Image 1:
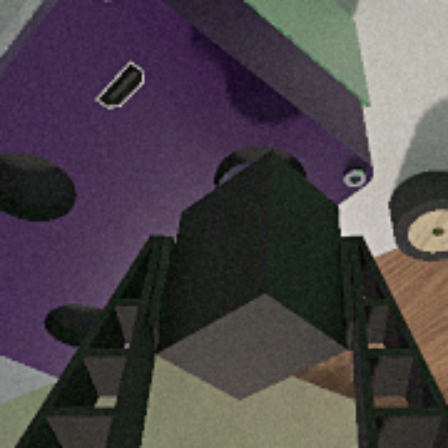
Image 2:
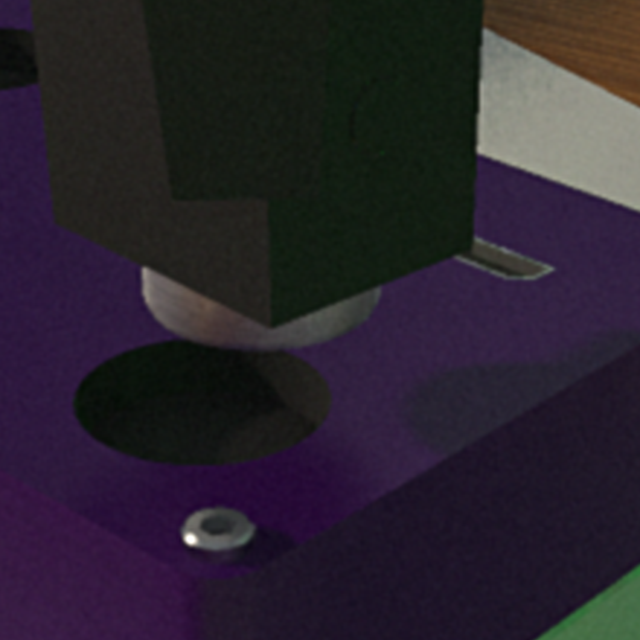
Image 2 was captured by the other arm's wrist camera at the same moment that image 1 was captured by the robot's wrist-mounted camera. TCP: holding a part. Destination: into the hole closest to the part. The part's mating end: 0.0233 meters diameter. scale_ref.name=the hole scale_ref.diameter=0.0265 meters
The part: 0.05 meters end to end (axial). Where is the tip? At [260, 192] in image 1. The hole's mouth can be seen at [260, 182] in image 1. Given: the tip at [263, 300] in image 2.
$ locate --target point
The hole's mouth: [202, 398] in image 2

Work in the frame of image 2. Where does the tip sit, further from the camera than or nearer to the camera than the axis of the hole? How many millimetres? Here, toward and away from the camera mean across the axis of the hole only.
0.6 mm nearer
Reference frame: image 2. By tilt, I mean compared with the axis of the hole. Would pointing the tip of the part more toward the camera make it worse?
Yes
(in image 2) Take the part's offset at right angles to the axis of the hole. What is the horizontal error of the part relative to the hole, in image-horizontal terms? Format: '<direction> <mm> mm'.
right 6.4 mm
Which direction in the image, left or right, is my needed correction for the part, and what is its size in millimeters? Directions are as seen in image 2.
Left, 6.4 mm
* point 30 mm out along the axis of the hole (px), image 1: [259, 261]
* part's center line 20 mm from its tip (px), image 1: [257, 248]
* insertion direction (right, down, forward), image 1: [-0.03, -0.68, 0.73]
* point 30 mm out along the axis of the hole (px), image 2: [190, 109]
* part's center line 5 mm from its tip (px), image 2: [261, 252]
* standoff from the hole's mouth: 11.1 mm
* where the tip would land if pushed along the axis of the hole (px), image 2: [265, 400]
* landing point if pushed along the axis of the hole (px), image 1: [261, 165]
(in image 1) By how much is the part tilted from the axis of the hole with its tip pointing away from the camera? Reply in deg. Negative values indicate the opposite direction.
-1
